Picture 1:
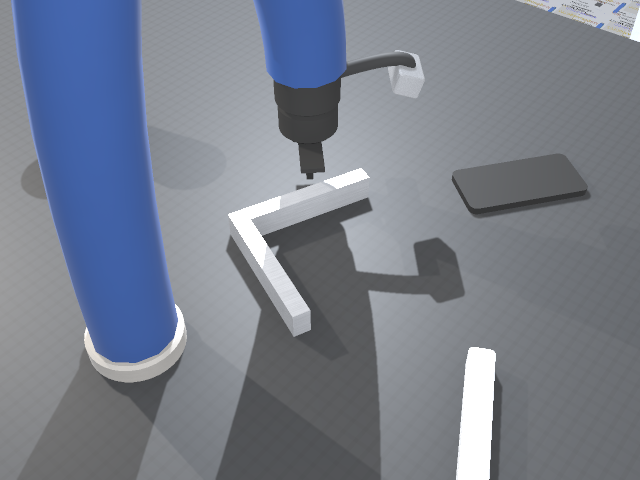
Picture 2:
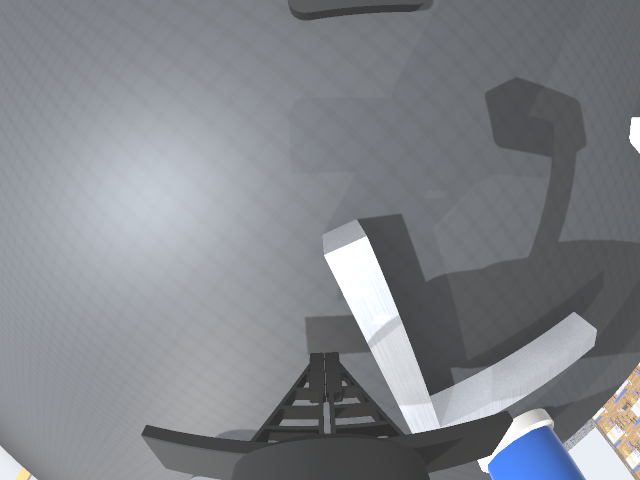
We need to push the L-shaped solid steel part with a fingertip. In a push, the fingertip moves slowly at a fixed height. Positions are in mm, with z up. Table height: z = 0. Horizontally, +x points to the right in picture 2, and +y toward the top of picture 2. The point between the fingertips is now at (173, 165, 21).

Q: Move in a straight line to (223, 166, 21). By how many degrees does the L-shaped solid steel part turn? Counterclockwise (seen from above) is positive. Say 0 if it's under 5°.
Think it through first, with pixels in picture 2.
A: The push goes from (324, 357) to (421, 350).
In picture 2, it goes mostly right.
The center of mass is at (464, 370). Projected to the push's height, it's at (468, 377).
The push's line passes above the center of mass.
Pushing right, above the center of mass, turns it clockwise.
Answer: -11

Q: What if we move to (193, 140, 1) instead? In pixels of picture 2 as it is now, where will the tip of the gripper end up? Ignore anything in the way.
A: (355, 367)
